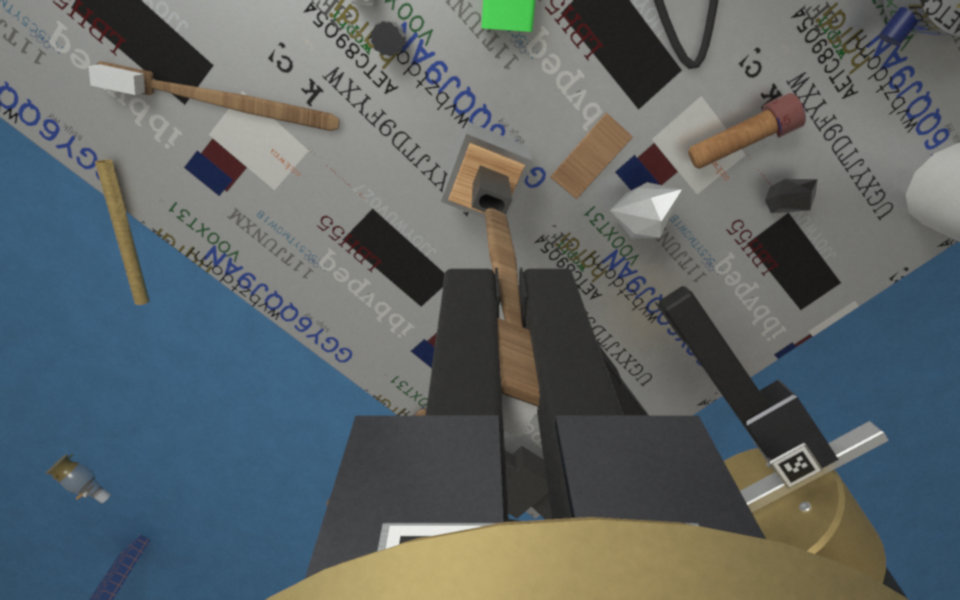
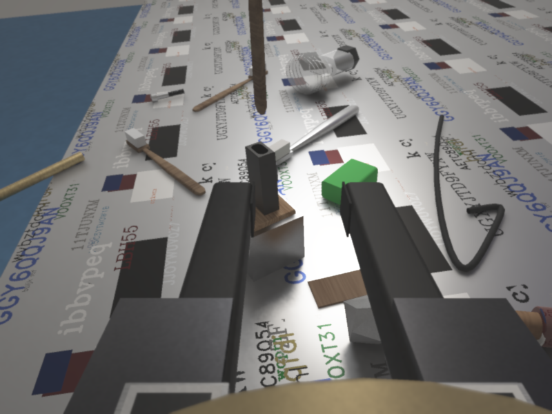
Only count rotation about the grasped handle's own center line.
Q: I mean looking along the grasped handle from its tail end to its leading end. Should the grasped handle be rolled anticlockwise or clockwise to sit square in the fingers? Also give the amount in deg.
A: 24.5 deg anticlockwise
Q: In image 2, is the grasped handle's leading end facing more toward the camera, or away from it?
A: Away
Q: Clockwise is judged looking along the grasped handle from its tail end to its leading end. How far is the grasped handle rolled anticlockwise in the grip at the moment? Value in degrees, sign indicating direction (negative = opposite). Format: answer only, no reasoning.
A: -24.5
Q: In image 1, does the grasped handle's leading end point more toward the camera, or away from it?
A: Away
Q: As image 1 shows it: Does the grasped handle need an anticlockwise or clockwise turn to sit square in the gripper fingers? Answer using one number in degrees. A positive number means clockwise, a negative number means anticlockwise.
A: -24.5
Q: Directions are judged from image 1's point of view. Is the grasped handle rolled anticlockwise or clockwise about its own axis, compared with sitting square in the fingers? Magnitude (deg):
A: 24.5 deg clockwise
